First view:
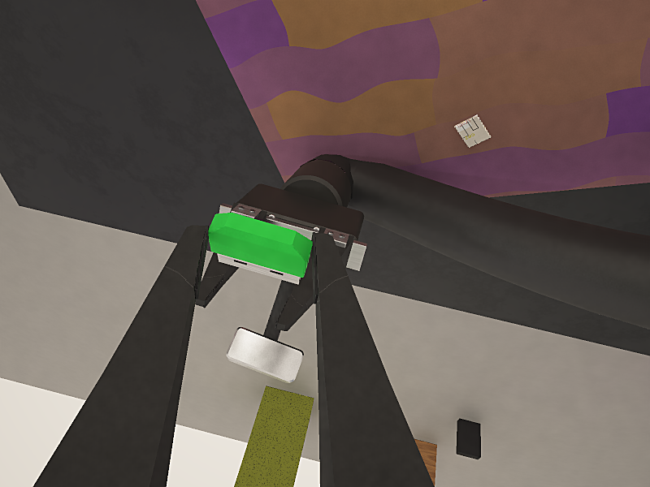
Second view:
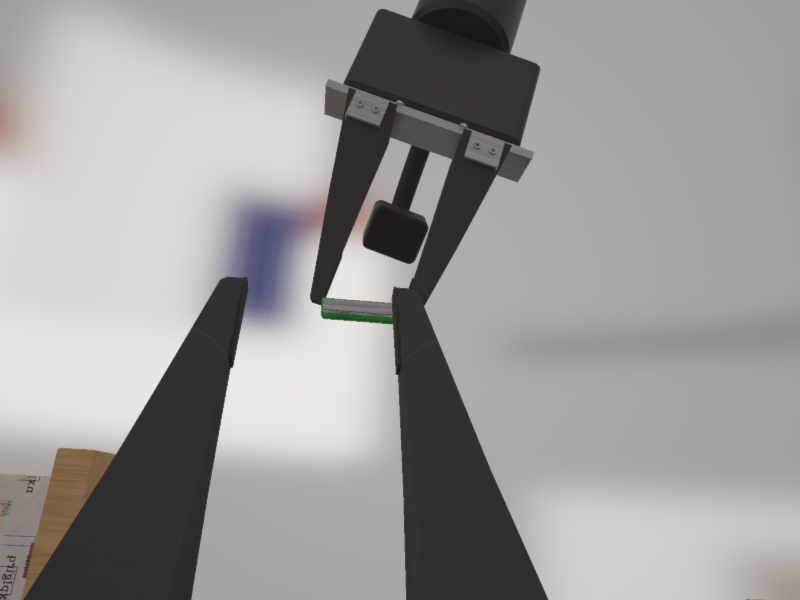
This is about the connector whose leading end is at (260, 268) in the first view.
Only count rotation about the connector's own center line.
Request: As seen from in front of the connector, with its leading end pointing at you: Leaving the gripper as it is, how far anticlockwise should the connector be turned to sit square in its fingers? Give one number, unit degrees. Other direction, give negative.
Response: -15
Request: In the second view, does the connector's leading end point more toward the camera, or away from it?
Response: toward
